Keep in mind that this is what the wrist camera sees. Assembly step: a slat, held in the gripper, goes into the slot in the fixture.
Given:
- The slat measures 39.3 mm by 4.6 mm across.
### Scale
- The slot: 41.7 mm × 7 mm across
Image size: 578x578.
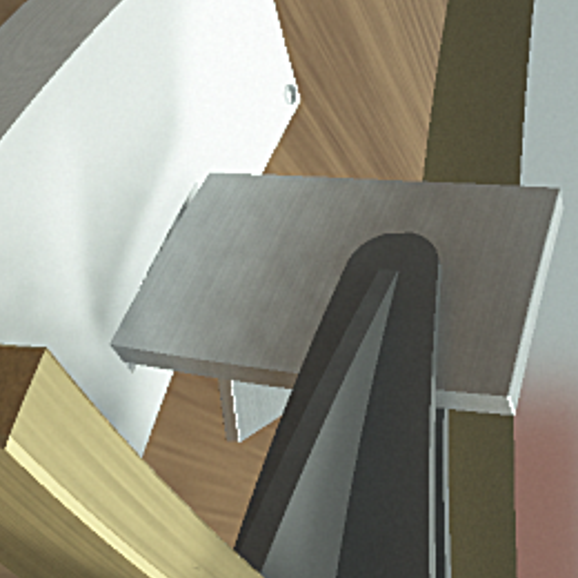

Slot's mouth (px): (164, 268)
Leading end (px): (165, 260)
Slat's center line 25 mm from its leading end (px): (281, 271)
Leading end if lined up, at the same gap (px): (191, 268)
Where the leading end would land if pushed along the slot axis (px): (137, 260)
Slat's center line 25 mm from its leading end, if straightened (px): (288, 258)

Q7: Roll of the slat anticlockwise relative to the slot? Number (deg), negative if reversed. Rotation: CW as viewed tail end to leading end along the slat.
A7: 3

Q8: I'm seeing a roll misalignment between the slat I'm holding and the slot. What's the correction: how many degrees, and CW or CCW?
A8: 3° CW

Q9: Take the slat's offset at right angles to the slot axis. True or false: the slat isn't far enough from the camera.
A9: True

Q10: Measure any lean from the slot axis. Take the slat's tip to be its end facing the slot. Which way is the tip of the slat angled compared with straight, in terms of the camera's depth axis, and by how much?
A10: Away from the camera, 5°

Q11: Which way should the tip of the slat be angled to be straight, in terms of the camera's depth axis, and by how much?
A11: Toward the camera, 5°

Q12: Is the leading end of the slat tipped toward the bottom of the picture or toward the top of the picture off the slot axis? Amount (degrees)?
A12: Up, 5°
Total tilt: 7°
